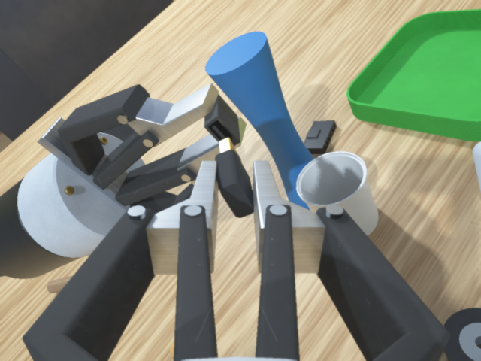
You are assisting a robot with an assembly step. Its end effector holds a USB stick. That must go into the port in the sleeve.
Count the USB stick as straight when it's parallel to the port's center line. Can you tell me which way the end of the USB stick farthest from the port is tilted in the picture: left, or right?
Right
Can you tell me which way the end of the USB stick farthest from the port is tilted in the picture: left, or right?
Right
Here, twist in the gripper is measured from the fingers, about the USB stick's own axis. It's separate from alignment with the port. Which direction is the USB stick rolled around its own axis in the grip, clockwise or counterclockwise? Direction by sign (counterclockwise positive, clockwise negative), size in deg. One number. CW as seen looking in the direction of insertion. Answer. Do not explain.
24
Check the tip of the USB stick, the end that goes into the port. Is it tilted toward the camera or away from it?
Toward the camera
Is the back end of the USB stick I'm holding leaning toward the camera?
No.
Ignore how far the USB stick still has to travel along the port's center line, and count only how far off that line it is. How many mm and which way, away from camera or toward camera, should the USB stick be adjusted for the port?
3.8 mm toward the camera.
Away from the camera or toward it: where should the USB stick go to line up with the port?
Toward it
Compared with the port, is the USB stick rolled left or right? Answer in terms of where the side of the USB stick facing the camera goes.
right
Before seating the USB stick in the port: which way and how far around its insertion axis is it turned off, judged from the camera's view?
clockwise 14°
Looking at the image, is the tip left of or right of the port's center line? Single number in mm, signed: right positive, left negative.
2.7
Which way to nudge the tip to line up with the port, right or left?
left
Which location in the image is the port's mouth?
(222, 134)
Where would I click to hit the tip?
(230, 150)
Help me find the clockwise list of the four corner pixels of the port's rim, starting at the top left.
(207, 127), (217, 119), (237, 141), (227, 148)
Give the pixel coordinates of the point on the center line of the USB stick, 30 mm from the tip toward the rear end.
(237, 199)
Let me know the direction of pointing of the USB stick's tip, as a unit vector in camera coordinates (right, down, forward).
[-0.09, -0.62, 0.78]
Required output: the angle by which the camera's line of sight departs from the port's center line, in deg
27°
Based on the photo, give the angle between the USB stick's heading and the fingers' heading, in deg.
8°
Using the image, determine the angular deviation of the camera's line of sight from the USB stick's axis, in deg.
33°
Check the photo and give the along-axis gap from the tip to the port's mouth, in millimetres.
7.2 mm
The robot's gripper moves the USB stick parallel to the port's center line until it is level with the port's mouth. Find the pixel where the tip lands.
(229, 142)
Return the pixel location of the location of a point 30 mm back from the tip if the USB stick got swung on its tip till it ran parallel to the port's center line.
(233, 196)
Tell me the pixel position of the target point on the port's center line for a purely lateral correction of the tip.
(222, 142)
